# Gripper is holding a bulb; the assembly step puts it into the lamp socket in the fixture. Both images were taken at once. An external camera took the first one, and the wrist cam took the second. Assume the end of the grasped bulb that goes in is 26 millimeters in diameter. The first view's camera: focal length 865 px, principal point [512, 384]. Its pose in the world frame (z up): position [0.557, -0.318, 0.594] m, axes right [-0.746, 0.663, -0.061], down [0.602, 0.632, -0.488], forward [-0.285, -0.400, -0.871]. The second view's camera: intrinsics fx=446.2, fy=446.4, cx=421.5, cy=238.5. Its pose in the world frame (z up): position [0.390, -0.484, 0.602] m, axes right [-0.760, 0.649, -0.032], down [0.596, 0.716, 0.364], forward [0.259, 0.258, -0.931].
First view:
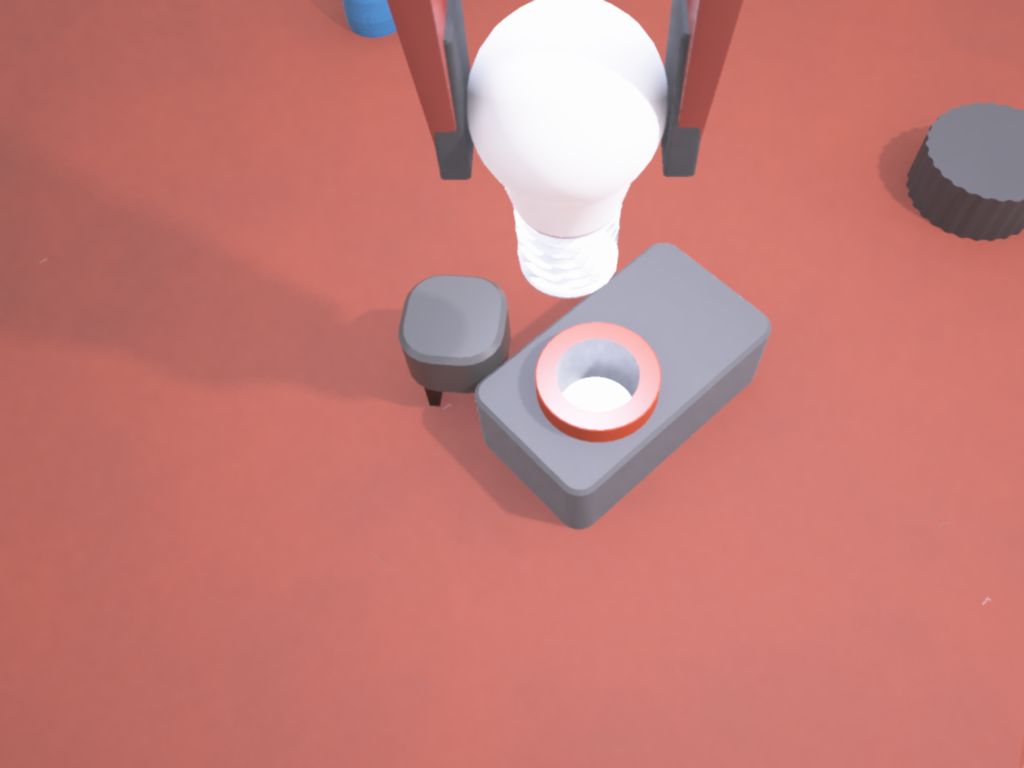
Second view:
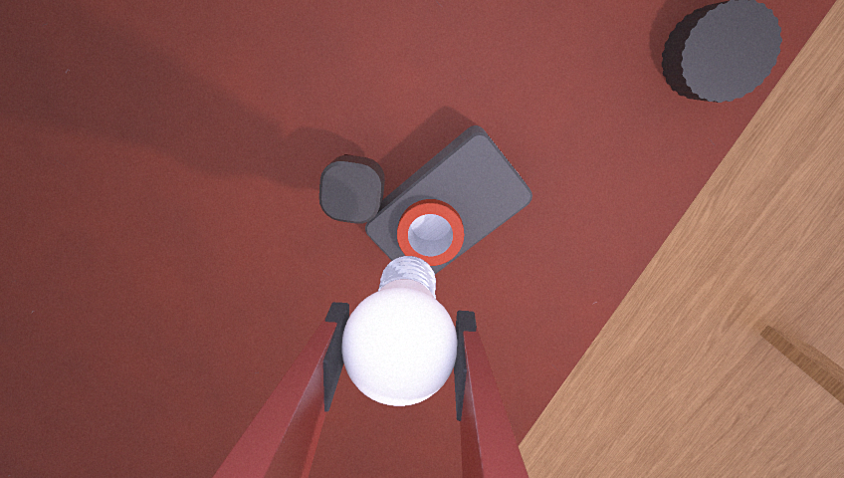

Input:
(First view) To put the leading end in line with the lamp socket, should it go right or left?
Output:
Right
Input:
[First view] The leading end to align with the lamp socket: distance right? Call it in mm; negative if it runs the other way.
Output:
9.4
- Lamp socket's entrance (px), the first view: [597, 374]
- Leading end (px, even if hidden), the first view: [567, 260]
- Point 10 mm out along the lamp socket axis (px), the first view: [598, 358]
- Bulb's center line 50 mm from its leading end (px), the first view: [566, 116]
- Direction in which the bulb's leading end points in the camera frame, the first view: [0.06, 0.49, 0.87]
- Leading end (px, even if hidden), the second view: [408, 279]
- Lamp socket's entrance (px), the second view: [430, 235]
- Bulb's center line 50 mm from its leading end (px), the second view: [400, 339]
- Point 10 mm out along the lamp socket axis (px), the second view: [430, 241]
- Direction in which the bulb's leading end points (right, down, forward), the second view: [0.03, -0.36, 0.93]
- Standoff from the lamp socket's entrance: 59.7 mm
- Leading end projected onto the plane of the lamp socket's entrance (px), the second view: [414, 234]
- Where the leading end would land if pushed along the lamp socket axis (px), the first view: [568, 374]
